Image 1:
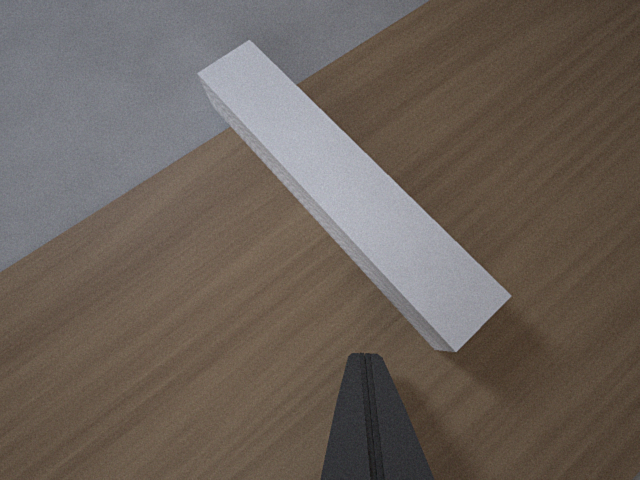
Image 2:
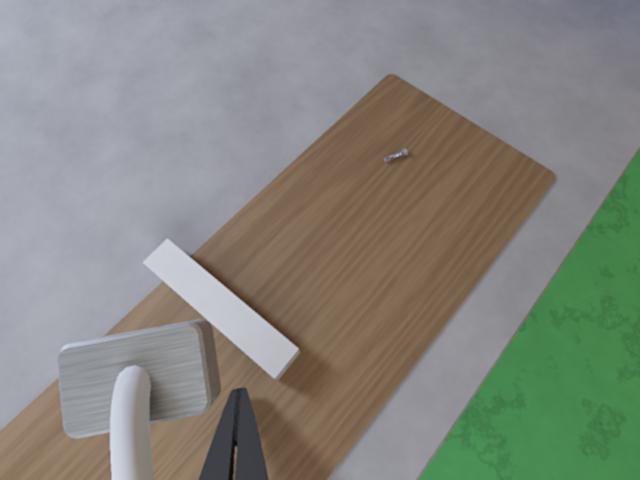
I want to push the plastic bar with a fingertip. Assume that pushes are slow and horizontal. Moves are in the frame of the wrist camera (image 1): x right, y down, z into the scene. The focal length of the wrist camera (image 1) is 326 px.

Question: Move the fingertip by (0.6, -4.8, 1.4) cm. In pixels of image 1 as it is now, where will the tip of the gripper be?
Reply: (373, 224)

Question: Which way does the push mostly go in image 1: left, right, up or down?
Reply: up

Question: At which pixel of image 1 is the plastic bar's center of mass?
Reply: (336, 184)

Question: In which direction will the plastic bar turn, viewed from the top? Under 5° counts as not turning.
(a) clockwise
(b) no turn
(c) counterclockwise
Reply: c

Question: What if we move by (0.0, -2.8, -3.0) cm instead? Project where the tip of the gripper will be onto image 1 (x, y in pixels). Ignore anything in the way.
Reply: (377, 294)
